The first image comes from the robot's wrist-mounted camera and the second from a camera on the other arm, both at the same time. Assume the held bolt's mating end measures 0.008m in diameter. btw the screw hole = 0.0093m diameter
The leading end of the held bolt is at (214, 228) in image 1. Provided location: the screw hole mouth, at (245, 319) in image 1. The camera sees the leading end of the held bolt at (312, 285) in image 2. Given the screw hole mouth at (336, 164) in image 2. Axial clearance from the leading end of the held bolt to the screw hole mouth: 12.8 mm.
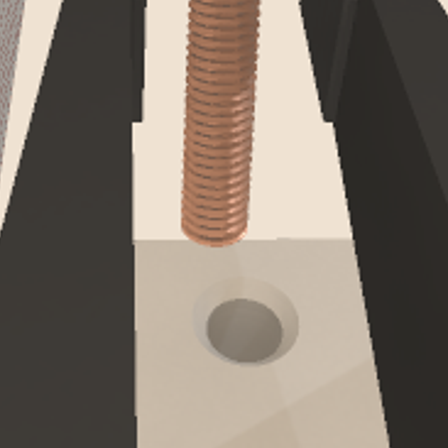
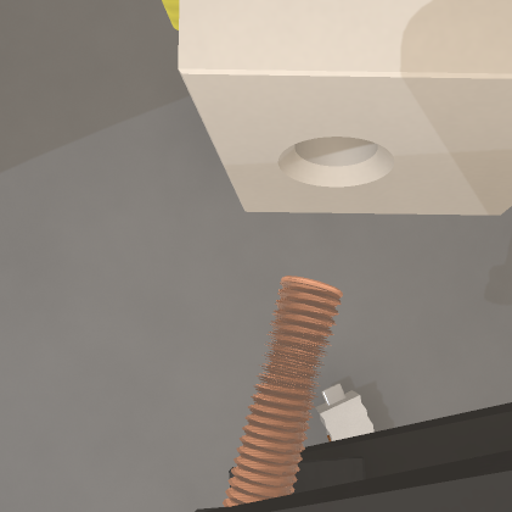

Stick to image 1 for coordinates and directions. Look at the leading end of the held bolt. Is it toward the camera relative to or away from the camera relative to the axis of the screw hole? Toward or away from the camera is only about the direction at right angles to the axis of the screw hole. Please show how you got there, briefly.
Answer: Image 1: tip at (214, 228), screw hole at (245, 319)
Image 2: tip at (312, 285), screw hole at (336, 164)
Let g be the gap along the axis, d the offset away from image 1's camera, and s the offset to the right in image 1
s ≈ -4.7 mm
In image 1 it looks 9.4 mm out along the axis: 0.63 g + 0.77 d + 0.02 s = 9.4
In image 2 it looks 13.5 mm out along the axis: 0.92 g - 0.08 d - 0.39 s = 13.5
Solving: g = 12.8 mm, d = 1.8 mm
So: Away

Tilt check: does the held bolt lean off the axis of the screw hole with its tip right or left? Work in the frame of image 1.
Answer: Right

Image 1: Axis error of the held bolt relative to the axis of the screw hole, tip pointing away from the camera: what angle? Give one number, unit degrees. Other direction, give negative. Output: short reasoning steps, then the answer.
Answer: If it were straight, the held bolt would be seen about 44° from end-on
It's seen about 57° from end-on
Its back end leans 57 - 44 = 13° away from the camera, so its tip points toward the camera
So: -13
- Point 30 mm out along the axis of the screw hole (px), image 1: (265, 131)
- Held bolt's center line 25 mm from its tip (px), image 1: (223, 30)
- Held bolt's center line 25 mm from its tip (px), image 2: (260, 488)
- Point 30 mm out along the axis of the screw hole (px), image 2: (332, 433)
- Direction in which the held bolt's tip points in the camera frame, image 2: [0.25, -0.97, 0.03]
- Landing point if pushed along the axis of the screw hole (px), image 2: (314, 179)
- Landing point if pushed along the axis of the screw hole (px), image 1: (208, 303)
